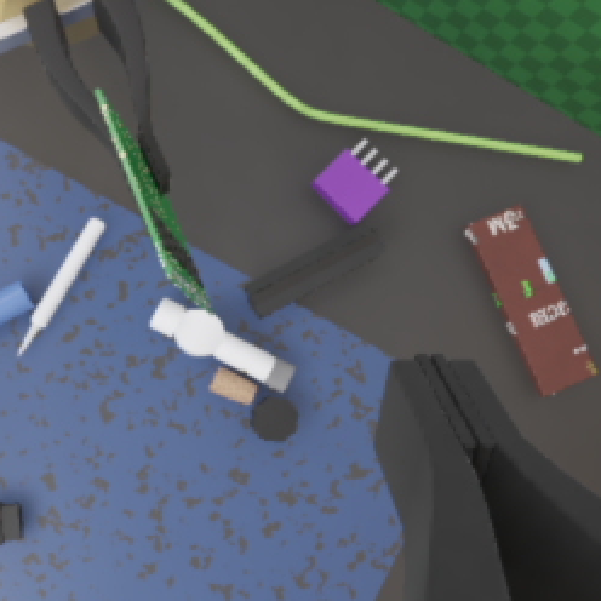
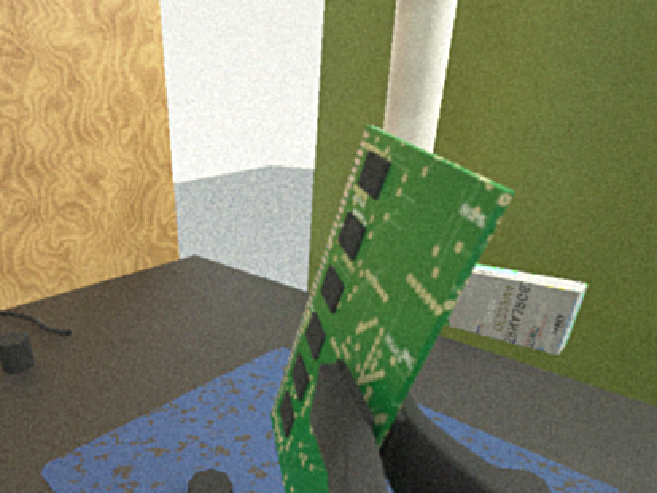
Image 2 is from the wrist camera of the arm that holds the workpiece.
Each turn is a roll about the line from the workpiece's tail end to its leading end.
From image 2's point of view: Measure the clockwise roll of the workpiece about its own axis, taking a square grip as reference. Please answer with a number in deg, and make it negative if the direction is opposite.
9
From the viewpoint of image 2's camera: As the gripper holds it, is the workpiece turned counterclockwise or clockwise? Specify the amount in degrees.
9° clockwise
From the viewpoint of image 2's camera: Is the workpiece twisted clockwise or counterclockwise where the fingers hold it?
Clockwise
